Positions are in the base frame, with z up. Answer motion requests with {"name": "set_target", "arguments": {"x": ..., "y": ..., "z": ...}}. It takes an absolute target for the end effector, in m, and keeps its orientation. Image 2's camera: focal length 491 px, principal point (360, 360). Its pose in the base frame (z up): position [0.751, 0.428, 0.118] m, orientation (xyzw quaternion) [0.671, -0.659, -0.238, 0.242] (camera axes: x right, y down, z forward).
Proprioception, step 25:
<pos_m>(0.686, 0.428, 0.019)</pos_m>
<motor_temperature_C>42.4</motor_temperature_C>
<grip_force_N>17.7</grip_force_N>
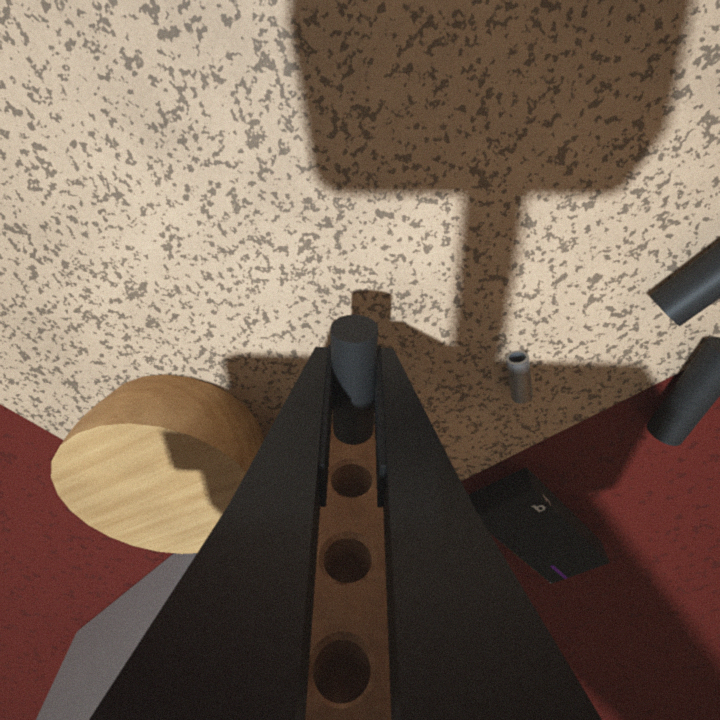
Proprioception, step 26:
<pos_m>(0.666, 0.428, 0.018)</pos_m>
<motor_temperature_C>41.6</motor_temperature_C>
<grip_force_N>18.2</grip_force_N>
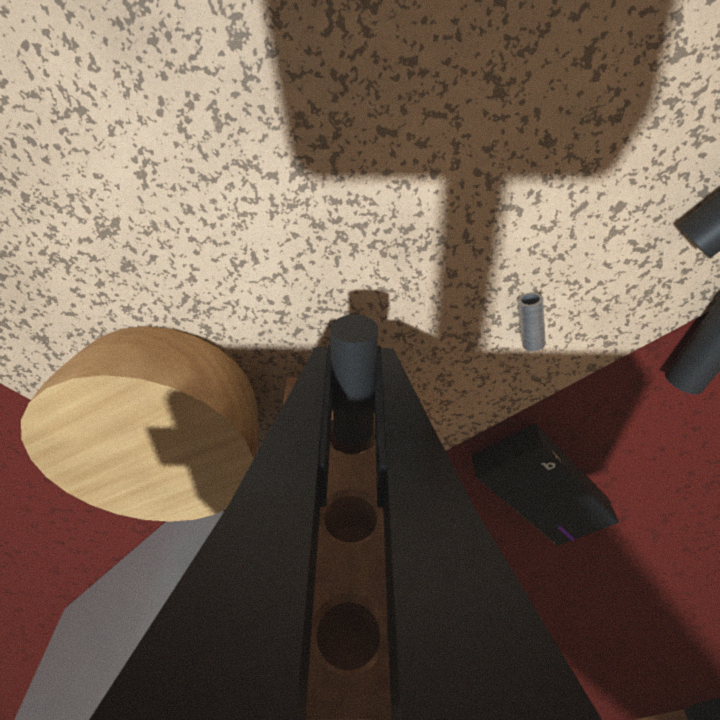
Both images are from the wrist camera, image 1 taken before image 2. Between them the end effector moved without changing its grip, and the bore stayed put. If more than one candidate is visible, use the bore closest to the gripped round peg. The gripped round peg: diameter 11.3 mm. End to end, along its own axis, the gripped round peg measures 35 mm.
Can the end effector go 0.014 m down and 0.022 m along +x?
{"name": "set_target", "arguments": {"x": 0.688, "y": 0.428, "z": 0.004}}
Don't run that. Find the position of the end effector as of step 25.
(0.686, 0.428, 0.019)
